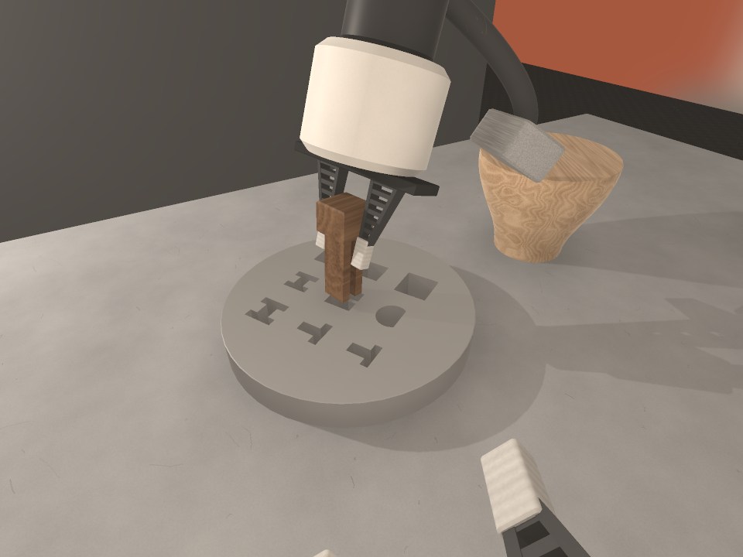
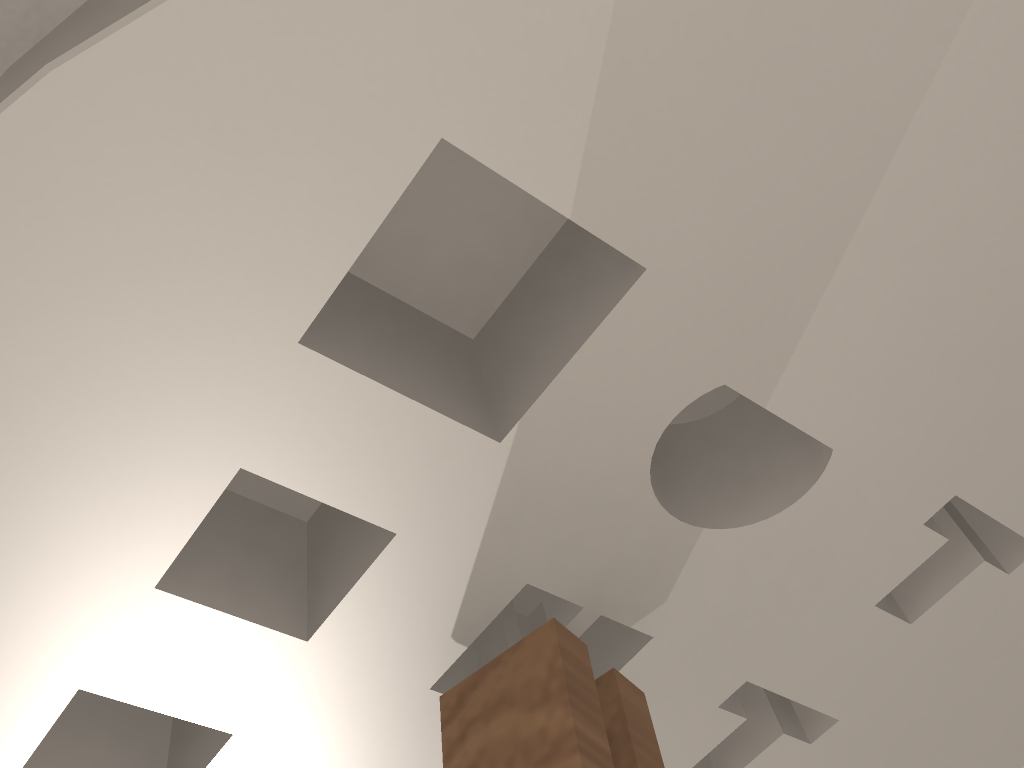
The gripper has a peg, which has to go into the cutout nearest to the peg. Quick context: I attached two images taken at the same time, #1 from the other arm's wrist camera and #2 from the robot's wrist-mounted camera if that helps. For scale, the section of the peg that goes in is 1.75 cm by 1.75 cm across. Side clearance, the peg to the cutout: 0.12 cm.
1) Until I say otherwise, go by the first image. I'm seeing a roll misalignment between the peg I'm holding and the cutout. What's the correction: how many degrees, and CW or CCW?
13° CCW
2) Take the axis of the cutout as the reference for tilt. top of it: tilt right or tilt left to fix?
left
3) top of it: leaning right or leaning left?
right
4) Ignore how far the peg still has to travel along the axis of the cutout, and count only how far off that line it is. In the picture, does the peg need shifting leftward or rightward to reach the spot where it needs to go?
It needs shifting rightward.
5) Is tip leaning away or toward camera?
toward
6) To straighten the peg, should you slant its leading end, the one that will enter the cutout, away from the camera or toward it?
away
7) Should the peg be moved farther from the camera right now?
No
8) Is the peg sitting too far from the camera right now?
Yes
